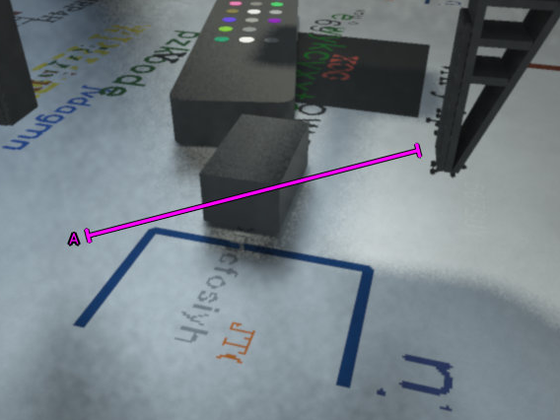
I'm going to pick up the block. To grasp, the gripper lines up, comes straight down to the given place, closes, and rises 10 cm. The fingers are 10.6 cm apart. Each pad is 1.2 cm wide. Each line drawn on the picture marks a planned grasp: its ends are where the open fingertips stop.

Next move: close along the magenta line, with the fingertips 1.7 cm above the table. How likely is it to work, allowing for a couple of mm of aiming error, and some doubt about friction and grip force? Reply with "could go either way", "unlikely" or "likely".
unlikely
